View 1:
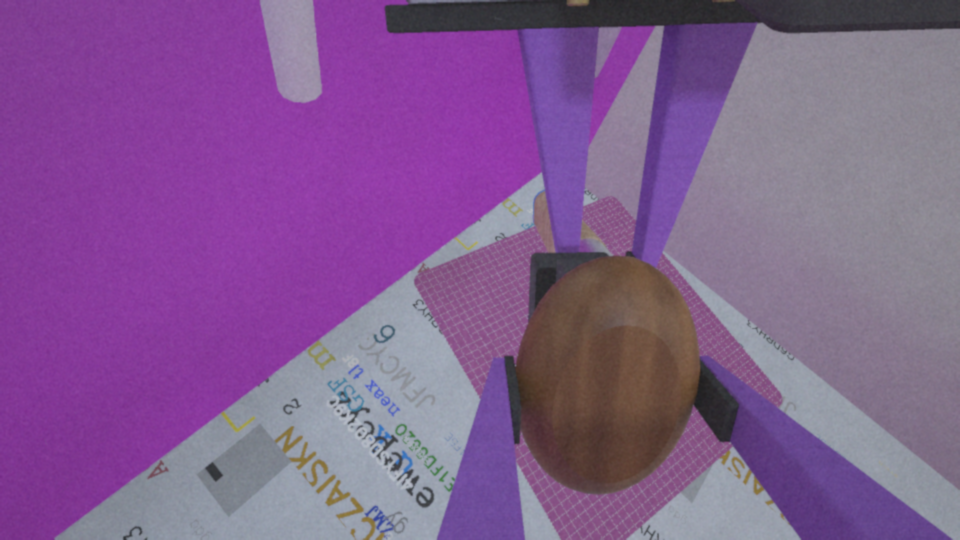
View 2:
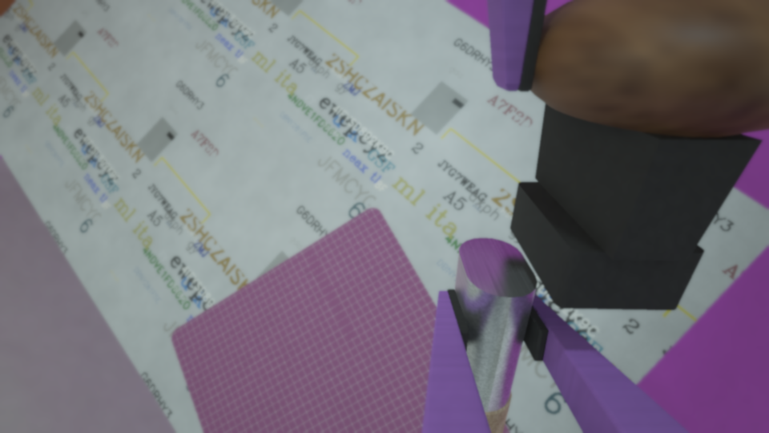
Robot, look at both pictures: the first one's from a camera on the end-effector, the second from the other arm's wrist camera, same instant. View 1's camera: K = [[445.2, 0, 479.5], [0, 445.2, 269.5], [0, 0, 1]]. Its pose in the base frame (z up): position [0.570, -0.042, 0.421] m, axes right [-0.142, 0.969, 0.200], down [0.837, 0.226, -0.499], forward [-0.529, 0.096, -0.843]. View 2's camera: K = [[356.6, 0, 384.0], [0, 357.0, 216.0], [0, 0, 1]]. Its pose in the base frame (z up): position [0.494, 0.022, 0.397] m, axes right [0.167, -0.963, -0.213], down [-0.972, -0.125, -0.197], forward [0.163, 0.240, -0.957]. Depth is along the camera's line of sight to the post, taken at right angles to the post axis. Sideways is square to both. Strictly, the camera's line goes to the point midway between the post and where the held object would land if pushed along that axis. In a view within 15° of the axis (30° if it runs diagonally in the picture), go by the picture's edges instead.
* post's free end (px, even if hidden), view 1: (614, 311)
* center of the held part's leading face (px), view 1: (566, 301)
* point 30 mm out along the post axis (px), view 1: (650, 364)
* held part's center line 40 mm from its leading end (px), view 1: (602, 380)
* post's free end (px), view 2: (495, 263)
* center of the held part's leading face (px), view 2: (579, 261)
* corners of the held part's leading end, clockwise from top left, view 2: (508, 226), (595, 227), (680, 311), (556, 309)
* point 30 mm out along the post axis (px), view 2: (516, 141)
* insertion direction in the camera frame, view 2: [0.00, 0.89, 0.46]
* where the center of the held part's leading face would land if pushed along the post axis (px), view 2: (573, 278)
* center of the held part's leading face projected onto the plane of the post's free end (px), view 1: (563, 295)
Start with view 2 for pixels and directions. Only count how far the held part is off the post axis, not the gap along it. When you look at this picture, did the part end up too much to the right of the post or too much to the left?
right
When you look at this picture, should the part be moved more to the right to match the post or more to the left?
left
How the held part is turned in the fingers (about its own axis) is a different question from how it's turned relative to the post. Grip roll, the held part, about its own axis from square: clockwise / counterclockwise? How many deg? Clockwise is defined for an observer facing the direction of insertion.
0°
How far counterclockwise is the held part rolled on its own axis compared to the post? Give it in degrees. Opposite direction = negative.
-1
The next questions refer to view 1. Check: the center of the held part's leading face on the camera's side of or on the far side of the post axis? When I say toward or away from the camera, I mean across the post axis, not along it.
camera's side
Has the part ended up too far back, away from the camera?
No
